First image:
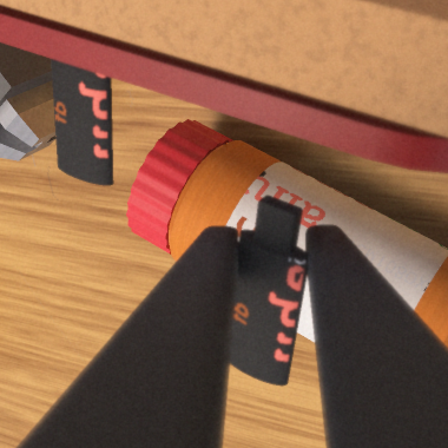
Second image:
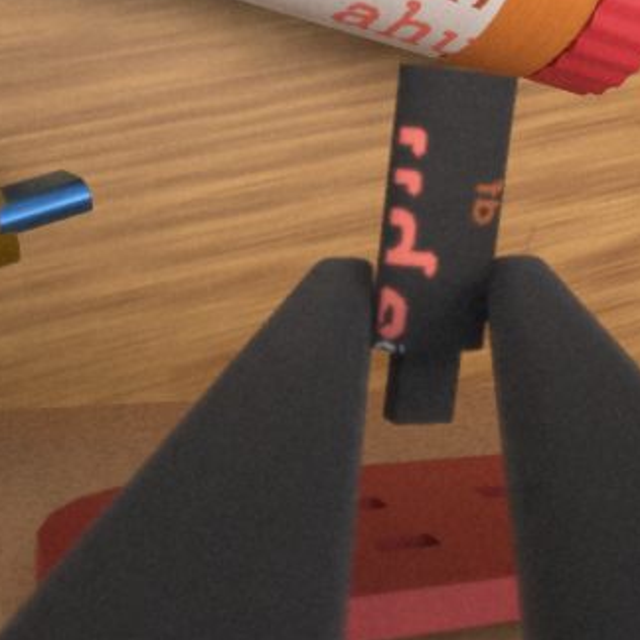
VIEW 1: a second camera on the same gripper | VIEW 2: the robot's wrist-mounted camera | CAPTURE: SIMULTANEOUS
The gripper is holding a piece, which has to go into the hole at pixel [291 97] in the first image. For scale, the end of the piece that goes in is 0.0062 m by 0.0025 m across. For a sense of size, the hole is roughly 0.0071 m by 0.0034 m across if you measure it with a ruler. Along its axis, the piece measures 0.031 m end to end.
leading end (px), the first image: [280, 204]
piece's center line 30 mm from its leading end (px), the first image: [257, 362]
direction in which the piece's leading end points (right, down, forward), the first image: [0.12, -0.82, -0.56]
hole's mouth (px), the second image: [403, 542]
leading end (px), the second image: [417, 420]
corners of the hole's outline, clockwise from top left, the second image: [362, 539], [426, 532], [444, 544], [379, 552]
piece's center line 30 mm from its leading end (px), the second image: [458, 87]
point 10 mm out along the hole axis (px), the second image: [412, 442]
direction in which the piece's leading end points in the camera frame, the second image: [-0.12, 0.98, 0.18]
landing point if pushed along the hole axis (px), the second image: [404, 564]
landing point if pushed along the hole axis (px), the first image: [290, 114]

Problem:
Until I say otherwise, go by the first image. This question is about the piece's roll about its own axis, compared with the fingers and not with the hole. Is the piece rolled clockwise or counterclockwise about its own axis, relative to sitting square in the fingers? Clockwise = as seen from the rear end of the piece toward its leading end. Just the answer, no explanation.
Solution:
counterclockwise

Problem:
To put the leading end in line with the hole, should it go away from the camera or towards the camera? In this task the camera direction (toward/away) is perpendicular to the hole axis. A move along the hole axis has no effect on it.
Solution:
away

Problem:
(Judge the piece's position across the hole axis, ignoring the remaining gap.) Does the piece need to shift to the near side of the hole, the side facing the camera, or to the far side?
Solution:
far
